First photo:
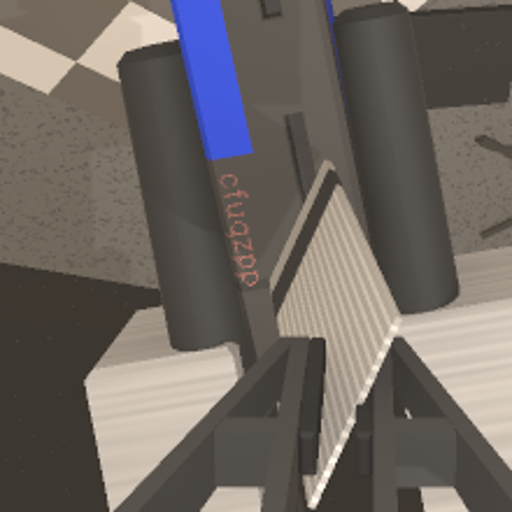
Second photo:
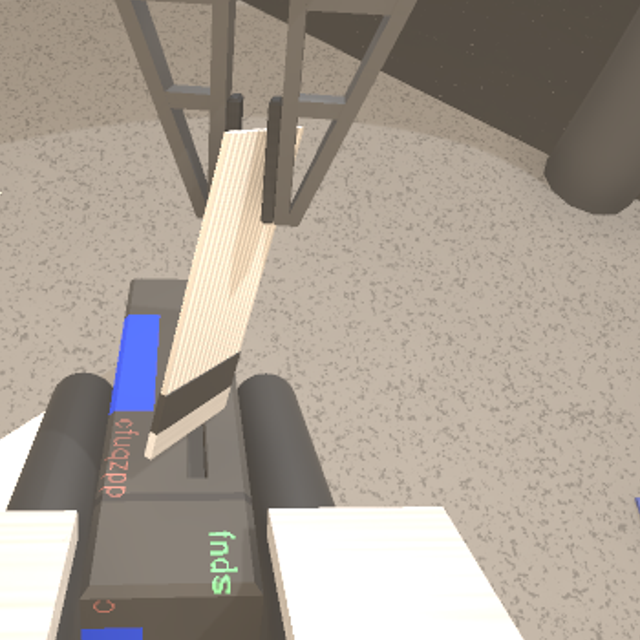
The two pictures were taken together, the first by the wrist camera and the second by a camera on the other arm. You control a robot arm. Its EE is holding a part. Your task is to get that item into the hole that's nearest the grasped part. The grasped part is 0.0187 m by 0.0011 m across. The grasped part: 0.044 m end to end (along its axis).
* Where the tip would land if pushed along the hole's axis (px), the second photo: (187, 449)
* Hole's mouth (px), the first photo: (306, 182)
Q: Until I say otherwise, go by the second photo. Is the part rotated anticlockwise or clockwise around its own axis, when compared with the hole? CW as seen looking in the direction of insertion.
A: Clockwise
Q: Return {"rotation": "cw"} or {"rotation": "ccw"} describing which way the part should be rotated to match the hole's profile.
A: {"rotation": "ccw"}
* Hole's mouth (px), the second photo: (196, 432)
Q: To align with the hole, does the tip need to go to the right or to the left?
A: Right
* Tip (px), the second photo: (187, 430)
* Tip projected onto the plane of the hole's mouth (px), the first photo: (302, 211)
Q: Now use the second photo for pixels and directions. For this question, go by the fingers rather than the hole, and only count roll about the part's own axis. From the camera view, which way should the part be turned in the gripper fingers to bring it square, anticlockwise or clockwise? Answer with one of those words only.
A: anticlockwise
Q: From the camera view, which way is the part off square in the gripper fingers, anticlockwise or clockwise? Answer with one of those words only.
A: clockwise
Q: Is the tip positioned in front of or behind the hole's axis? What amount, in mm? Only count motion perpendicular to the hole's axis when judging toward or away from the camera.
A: 4.2 mm in front
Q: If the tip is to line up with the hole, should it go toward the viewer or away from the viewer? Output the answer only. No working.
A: Away
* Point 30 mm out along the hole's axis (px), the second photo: (202, 245)
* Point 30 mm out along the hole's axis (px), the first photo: (284, 291)
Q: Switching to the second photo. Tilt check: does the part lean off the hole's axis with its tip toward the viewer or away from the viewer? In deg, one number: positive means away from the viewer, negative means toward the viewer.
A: -0.7
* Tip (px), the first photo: (300, 221)
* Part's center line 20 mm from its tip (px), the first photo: (319, 288)
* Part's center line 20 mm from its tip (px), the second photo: (220, 306)
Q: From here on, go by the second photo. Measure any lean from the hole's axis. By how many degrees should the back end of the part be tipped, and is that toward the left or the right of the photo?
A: 11.4°, toward the left.
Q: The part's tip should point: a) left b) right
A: b
